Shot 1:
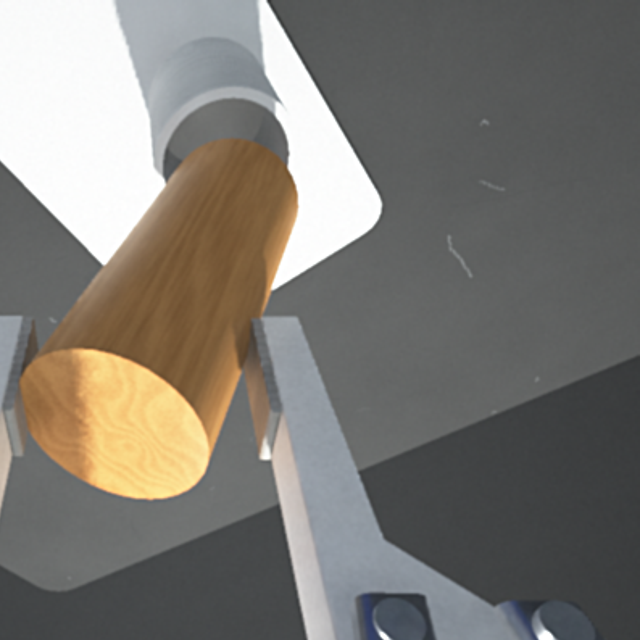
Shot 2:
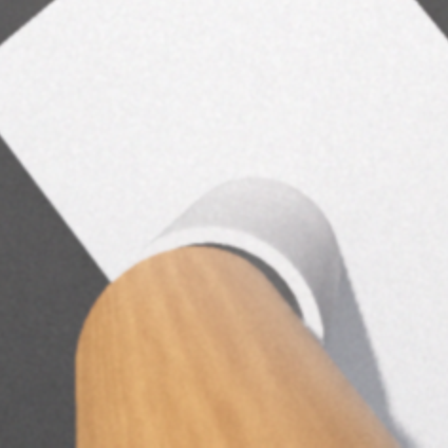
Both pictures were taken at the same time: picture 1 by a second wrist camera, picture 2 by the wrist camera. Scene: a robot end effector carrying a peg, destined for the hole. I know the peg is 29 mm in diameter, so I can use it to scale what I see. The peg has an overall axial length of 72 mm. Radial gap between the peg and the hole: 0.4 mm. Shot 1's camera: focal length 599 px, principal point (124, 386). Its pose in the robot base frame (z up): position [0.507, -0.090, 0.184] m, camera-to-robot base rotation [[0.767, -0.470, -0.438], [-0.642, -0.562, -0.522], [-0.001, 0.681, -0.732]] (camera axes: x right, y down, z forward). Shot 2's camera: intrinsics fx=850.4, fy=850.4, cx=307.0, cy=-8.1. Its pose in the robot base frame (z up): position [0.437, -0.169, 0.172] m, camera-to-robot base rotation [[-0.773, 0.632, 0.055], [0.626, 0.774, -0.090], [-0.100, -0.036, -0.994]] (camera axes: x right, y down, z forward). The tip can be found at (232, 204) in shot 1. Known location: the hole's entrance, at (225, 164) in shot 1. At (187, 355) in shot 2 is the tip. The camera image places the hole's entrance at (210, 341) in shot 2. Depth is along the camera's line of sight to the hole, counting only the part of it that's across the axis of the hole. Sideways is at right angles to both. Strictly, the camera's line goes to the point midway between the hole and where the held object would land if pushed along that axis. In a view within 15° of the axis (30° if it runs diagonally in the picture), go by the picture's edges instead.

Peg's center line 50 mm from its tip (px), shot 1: (159, 337)
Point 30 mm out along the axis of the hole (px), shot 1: (244, 226)
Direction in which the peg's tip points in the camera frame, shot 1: [0.36, -0.65, 0.67]
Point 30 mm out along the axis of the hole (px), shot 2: (154, 439)
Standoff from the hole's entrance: 13.7 mm
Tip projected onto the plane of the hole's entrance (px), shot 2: (209, 320)
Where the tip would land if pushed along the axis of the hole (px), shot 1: (225, 178)
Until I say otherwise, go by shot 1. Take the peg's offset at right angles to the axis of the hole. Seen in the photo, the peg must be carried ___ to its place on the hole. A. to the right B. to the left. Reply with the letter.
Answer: A
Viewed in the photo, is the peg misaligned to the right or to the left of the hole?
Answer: Left
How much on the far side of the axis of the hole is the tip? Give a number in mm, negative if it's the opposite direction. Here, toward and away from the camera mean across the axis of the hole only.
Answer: 3.1
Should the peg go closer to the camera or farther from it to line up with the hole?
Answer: Closer
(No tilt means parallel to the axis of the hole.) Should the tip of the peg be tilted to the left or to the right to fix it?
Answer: The tip should be tilted to the left.
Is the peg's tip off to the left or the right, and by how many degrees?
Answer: The right, 20°
